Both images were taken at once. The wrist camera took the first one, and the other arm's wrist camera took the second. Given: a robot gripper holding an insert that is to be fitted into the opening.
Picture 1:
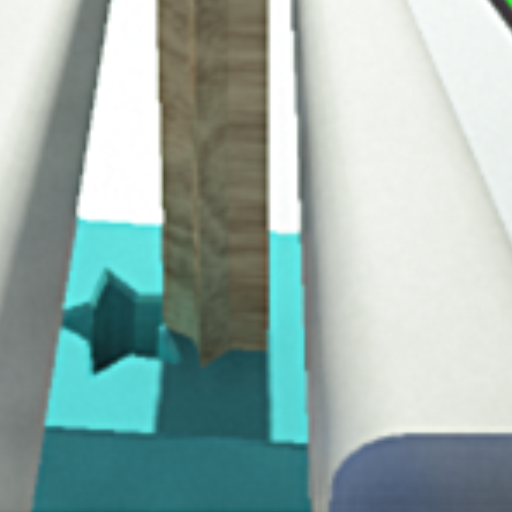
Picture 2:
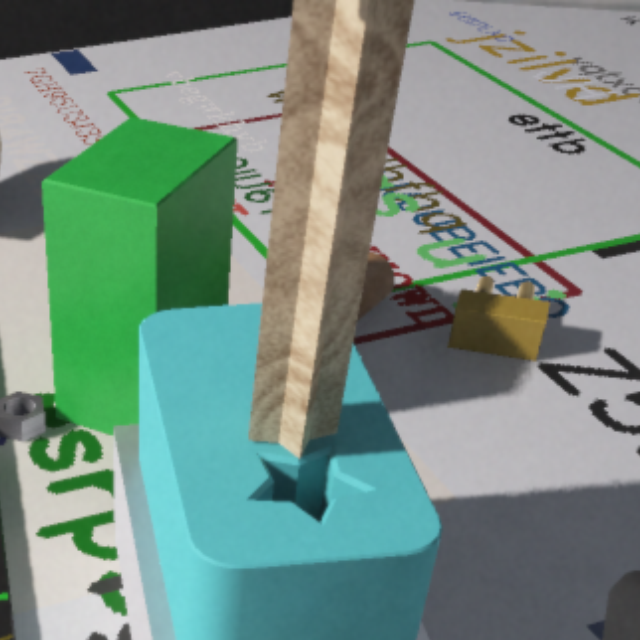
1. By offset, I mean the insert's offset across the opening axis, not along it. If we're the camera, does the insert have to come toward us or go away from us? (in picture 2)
toward us
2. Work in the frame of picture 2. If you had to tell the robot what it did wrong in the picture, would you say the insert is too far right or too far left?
I'd say it's too far left.
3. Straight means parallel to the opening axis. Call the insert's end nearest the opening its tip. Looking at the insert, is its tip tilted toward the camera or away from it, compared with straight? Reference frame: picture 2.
away
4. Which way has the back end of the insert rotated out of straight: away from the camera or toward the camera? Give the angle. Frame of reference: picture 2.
Toward the camera, 5.0°
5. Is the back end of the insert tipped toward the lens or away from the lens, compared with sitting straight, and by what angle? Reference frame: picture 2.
Toward the lens, 5.0°
